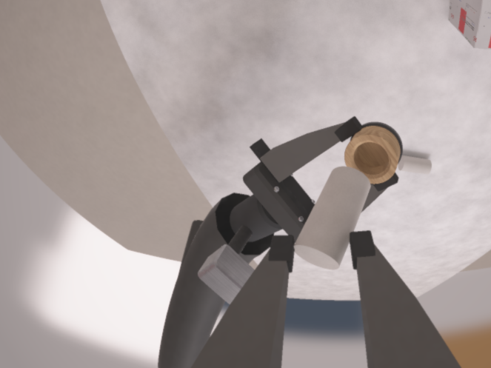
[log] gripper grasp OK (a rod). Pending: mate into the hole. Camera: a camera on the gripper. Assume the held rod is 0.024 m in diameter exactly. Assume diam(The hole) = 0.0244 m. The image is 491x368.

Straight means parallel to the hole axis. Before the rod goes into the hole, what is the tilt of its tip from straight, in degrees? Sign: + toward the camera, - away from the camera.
+20°

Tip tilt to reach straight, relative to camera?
20° away from the camera.

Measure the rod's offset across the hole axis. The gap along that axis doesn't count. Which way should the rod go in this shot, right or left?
It should go right.

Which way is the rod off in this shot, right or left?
It's off to the left.

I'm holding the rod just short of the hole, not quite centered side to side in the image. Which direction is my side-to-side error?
Leftward.
